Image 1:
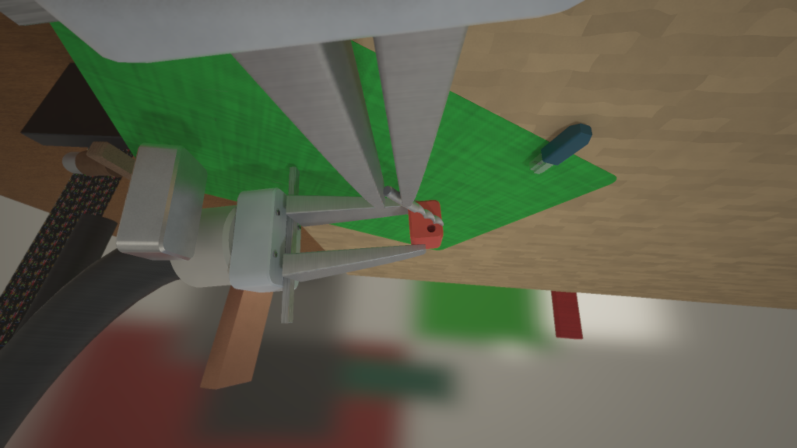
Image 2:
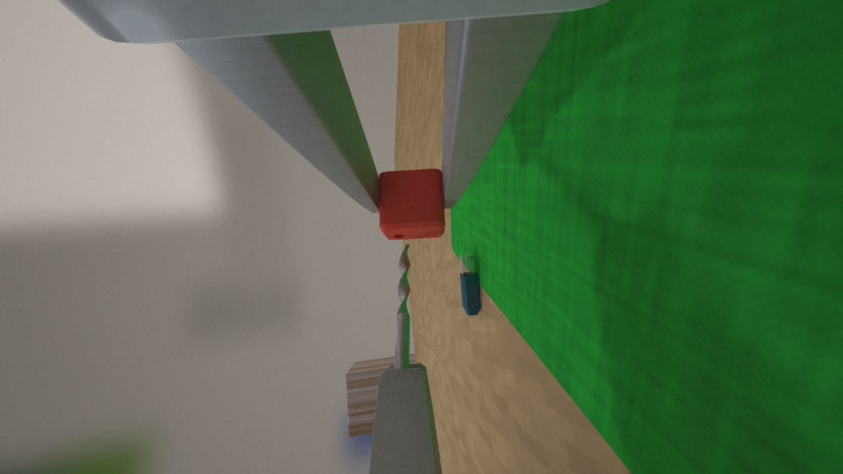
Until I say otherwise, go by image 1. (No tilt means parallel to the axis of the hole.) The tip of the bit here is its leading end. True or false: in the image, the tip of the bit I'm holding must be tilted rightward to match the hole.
False
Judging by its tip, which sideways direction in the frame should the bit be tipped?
Left
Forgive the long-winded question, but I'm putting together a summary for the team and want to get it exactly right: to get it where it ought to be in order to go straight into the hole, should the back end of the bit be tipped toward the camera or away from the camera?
Away
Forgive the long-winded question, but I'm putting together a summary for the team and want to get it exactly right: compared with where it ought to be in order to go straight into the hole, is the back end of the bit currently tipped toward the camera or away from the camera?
Toward
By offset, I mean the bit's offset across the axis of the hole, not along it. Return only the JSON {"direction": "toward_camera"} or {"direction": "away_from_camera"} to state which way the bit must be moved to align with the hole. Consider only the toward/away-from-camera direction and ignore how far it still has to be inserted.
{"direction": "toward_camera"}
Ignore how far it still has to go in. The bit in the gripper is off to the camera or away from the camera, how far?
Away from the camera, 3.7 mm.
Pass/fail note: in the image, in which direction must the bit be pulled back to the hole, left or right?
Left
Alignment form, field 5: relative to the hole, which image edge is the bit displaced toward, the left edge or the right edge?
Right edge
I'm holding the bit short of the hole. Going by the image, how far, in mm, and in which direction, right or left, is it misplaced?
6.0 mm, right
